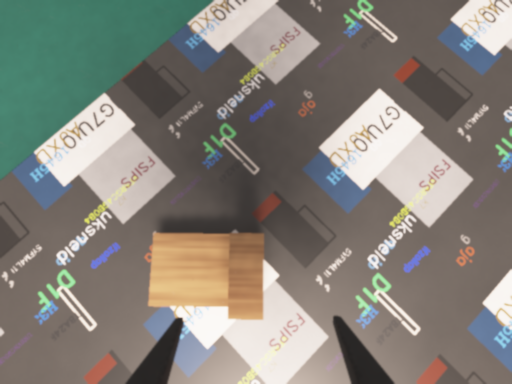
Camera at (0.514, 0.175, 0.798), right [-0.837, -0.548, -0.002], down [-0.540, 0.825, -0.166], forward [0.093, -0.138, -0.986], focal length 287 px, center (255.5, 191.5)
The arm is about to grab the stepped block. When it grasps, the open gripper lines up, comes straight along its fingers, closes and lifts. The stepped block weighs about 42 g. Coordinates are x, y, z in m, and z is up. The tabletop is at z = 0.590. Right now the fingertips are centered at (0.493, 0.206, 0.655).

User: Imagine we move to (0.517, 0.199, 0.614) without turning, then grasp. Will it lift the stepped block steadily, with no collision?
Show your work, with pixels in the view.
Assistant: Open fingertips: (176, 270) and (289, 269)
Their height above the table: 0.024 m
Way in: clear.
The fingers overlap it by 0.022 m from their tips.
Width at the pads: 0.019 m
Once gripped, the pads press on it head-on.
Weight: about 42 g
Center of mass: (222, 270)
The pads can hold that.
Answer: Yes.

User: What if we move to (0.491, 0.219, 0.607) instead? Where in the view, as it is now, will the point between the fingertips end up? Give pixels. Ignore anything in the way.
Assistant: (249, 320)

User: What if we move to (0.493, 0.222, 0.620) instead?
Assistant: (242, 328)

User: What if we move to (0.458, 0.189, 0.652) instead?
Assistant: (339, 330)

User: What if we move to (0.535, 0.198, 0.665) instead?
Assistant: (191, 256)
